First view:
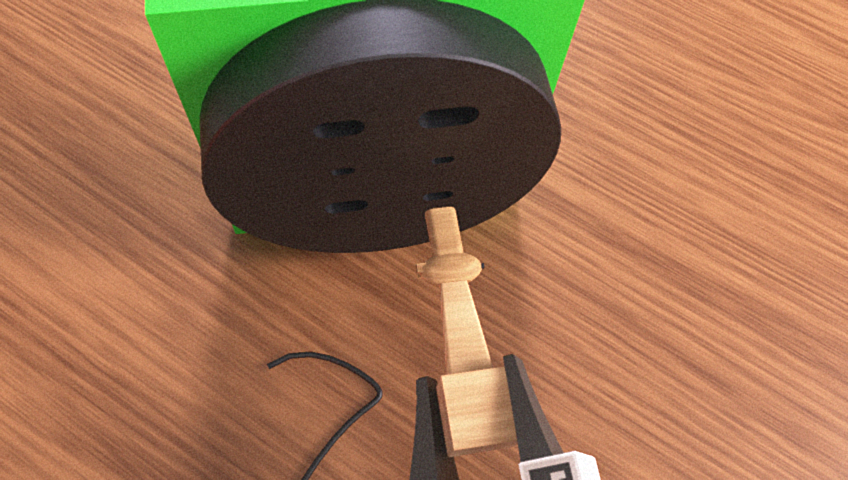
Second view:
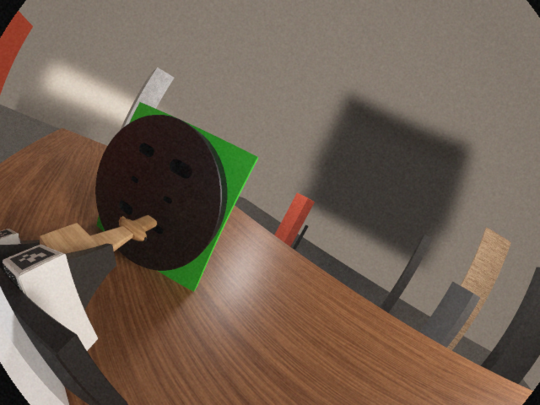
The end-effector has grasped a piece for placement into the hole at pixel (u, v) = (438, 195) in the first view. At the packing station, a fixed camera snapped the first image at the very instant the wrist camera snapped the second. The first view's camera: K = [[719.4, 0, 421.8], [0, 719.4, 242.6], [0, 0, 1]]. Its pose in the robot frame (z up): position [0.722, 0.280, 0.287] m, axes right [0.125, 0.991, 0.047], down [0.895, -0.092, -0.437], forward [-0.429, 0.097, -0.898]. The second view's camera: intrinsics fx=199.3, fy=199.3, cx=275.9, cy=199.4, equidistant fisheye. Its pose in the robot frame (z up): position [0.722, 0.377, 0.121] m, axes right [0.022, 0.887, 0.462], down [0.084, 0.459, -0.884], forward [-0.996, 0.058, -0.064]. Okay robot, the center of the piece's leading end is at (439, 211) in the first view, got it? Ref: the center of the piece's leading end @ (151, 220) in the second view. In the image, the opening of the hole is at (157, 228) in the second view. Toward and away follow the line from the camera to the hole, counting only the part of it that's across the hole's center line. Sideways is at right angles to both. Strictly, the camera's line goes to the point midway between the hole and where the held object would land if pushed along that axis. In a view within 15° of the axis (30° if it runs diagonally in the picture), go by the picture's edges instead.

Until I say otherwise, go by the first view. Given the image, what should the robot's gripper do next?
Tilt the piece's rear end 3° nearer to the camera, pivoting on its tip. Shift the piece 8.8 mm further from the camera. Then slide it straight in.
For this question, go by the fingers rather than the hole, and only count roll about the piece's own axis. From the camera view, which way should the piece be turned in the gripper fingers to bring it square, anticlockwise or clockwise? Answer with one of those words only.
anticlockwise
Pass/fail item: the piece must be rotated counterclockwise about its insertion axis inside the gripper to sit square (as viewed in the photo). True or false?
True
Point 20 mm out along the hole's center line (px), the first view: (447, 243)
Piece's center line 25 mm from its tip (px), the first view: (451, 275)
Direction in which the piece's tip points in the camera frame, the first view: [-0.16, -0.91, 0.38]
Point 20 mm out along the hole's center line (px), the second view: (143, 235)
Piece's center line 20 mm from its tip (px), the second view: (134, 228)
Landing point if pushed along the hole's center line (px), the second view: (158, 217)
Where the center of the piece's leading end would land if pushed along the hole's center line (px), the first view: (434, 184)
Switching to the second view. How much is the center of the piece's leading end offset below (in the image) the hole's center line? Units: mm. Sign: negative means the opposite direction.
-7.2
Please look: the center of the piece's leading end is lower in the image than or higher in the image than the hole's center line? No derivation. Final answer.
Higher
